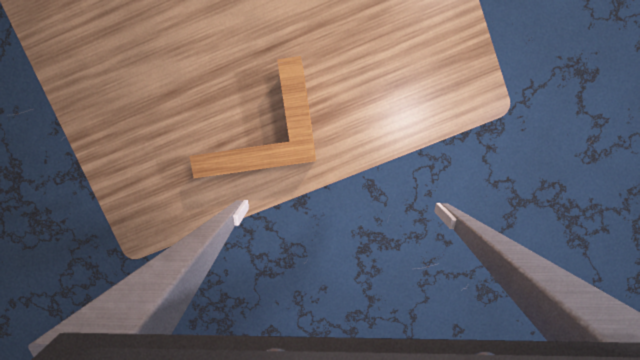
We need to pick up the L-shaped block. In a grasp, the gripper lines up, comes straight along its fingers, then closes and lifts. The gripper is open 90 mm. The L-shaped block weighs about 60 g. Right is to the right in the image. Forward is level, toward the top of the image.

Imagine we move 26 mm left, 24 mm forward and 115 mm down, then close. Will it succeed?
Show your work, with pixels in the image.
Open fingertips: (256, 155) and (351, 156)
Their height above the table: 3 mm
Way in: a finger hits the L-shaped block at (245, 167).
Answer: No

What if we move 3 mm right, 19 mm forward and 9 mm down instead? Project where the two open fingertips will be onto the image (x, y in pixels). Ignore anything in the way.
(258, 163) and (434, 166)

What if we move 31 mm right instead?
(311, 204) and (498, 207)

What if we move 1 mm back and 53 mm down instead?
(271, 191) and (399, 192)

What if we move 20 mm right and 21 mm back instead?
(290, 245) and (474, 248)

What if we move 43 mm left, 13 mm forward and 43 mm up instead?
(64, 189) and (361, 193)

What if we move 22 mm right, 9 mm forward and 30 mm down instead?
(299, 180) and (449, 182)

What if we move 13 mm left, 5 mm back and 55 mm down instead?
(253, 195) and (380, 197)

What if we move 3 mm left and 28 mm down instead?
(258, 195) and (408, 197)
